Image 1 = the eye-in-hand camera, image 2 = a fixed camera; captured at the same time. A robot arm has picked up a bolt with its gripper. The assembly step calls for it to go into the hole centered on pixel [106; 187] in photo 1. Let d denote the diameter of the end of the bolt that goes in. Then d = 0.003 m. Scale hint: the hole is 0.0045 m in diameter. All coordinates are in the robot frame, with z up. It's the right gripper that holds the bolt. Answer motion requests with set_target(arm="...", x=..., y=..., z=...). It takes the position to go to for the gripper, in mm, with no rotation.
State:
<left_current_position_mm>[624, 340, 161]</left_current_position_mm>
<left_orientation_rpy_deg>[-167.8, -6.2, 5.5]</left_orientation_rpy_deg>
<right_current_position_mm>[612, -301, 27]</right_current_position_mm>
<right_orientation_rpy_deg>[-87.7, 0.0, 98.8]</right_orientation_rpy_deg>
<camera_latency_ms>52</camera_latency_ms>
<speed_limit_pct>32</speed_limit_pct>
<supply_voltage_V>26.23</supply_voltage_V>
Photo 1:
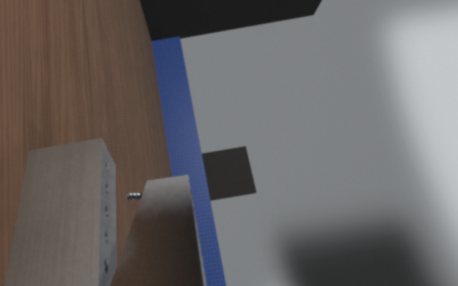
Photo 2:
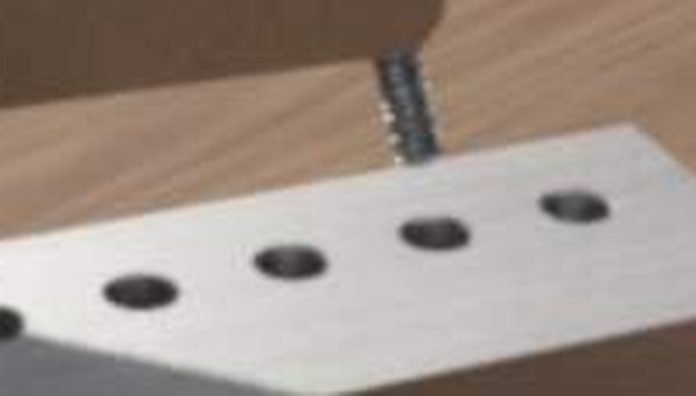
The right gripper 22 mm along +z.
set_target(arm="right", x=612, y=-301, z=49)
